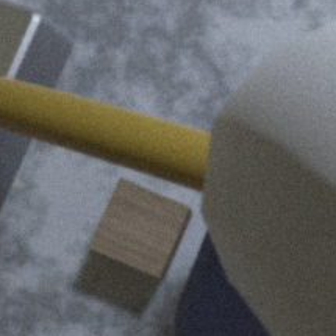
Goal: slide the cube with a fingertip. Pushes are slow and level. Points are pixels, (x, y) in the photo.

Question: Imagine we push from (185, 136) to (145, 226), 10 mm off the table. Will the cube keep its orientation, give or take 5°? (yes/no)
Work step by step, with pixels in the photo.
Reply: In the photo, it goes mostly down.
The center of mass is at (142, 230).
The push's line passes through the center of mass.
Pushing down, through the center of mass, slides it with almost no turn.
Answer: yes
